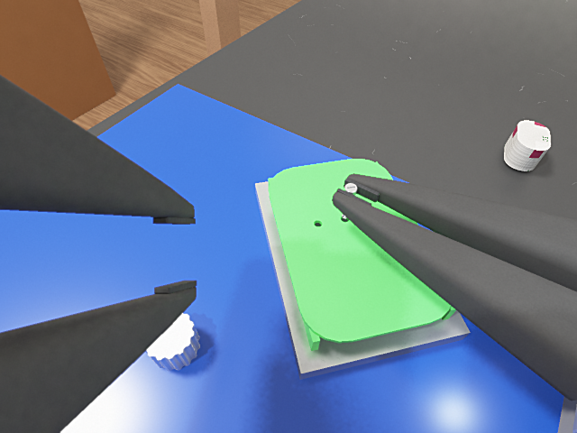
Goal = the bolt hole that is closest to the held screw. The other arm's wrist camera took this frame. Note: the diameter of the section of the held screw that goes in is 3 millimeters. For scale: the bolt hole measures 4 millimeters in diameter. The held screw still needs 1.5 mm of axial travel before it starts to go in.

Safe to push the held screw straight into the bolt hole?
Yes. It's lined up and straight, so push it straight in.
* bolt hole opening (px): [344, 218]
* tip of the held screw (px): [344, 216]
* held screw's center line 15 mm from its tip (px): [349, 196]
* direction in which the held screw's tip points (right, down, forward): [-0.03, 0.61, 0.79]
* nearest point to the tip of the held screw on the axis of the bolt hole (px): [345, 216]
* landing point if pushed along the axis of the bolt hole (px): [344, 218]
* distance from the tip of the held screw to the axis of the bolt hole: 0 mm
